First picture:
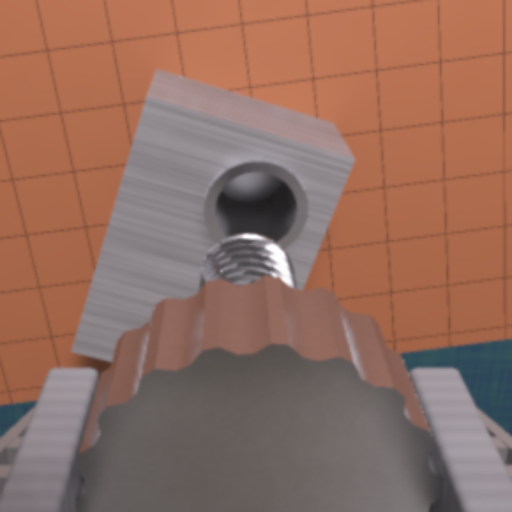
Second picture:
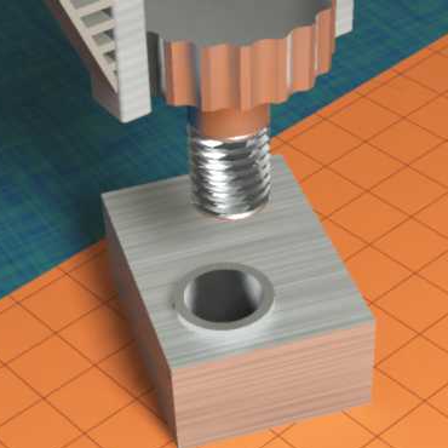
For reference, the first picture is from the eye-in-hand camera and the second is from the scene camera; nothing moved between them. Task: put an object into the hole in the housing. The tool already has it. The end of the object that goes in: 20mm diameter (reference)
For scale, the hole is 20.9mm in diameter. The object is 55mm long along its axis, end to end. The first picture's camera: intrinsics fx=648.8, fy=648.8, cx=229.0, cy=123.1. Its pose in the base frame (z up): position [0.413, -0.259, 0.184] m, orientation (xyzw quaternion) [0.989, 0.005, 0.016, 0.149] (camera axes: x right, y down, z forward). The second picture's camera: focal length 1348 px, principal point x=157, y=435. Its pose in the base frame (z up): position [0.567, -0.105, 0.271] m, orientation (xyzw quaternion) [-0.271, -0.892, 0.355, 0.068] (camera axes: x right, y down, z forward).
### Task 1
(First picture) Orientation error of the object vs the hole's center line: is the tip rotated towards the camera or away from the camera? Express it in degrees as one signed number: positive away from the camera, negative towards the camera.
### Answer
-1

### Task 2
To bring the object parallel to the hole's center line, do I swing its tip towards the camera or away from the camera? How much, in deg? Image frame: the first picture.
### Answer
1 degree away

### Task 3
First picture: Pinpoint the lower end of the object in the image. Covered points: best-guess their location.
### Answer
x=247, y=273

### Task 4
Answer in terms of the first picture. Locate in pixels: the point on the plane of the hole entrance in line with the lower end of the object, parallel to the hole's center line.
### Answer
x=240, y=214

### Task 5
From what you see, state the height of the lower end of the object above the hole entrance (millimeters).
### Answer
29.2

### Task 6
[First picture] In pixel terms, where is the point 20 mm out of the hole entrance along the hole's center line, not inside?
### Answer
x=262, y=248

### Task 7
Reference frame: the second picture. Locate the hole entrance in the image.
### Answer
x=223, y=295

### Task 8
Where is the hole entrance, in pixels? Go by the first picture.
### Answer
x=256, y=210

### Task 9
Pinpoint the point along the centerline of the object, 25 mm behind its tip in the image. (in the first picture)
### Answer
x=250, y=349

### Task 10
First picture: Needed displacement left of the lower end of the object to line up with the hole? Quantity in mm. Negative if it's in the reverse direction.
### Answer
-4.0

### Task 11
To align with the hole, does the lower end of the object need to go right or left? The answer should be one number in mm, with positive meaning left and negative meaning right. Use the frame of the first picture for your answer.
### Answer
-4.0

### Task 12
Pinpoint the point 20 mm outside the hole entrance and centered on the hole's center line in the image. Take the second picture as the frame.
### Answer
x=220, y=235

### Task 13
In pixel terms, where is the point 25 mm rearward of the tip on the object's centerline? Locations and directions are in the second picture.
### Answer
x=228, y=110

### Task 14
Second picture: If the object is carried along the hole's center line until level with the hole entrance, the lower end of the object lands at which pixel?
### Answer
x=233, y=287

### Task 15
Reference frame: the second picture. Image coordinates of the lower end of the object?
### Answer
x=230, y=198

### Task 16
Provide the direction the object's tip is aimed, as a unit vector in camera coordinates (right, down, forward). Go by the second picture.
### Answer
[0.06, 0.69, 0.72]

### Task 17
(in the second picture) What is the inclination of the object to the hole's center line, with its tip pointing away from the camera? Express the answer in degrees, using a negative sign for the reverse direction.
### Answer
-2

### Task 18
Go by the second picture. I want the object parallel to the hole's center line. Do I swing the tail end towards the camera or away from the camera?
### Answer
Towards
